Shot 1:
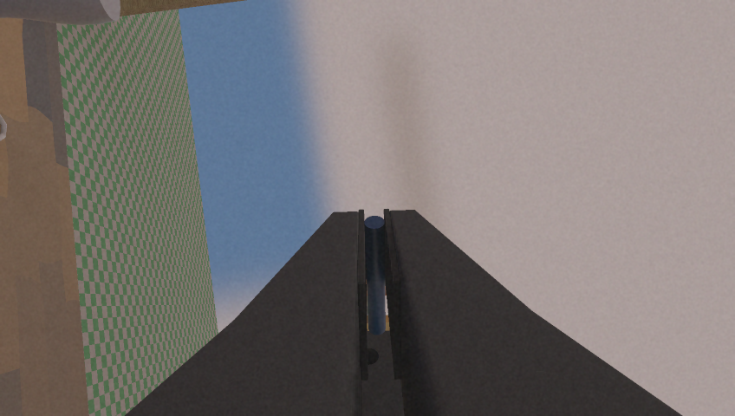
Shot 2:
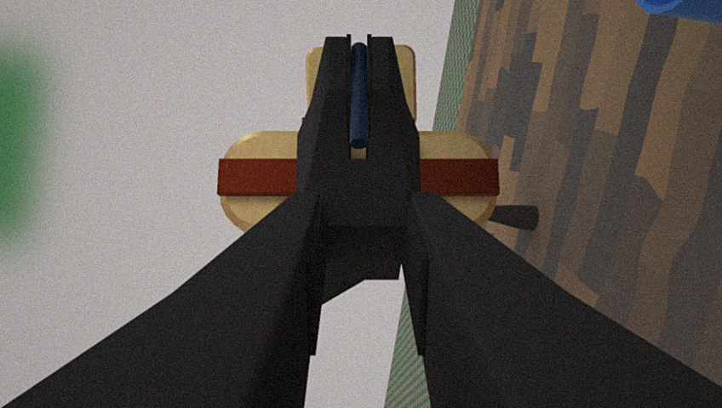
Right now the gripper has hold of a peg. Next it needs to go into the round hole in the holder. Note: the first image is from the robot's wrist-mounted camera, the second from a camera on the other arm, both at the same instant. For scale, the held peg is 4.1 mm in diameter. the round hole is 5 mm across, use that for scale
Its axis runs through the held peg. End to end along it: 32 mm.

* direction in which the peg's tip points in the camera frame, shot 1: [0.03, 0.79, 0.61]
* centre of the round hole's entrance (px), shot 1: [368, 356]
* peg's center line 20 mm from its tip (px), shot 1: [375, 266]
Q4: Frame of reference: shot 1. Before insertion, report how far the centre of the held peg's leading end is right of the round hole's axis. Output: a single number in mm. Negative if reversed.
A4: 2.2
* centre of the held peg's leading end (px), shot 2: [358, 143]
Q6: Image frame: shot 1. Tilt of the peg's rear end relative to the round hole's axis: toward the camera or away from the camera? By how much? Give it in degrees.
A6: 1 degree toward
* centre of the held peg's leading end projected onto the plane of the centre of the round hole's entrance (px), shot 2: [358, 180]
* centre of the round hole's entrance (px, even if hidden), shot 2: [368, 180]
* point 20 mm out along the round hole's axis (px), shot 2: [367, 111]
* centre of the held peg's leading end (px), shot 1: [376, 328]
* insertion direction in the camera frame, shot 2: [0.00, 0.85, -0.53]
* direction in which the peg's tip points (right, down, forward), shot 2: [0.00, 0.84, -0.54]
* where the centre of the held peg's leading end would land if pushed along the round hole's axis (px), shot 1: [377, 355]
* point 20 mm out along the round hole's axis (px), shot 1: [366, 299]
